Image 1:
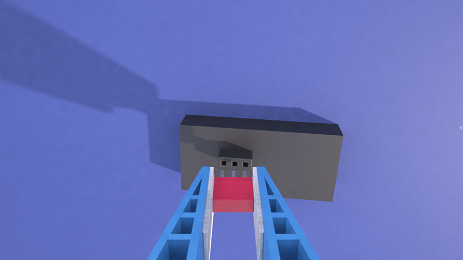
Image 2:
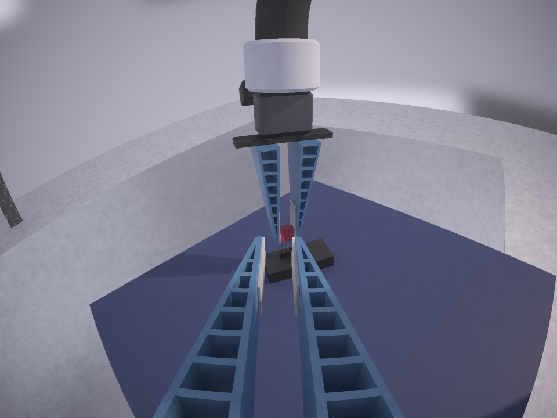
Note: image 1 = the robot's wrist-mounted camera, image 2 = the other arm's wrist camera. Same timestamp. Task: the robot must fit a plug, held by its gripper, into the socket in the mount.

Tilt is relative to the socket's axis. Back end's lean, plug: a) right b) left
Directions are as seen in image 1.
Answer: a
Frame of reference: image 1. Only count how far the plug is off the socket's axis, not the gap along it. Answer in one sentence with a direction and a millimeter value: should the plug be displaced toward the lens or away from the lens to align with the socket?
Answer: It should be displaced 1 mm toward the lens.
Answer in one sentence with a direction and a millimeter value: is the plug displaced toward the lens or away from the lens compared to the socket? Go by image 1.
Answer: It is displaced 1 mm away from the lens.
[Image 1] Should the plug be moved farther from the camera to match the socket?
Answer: No
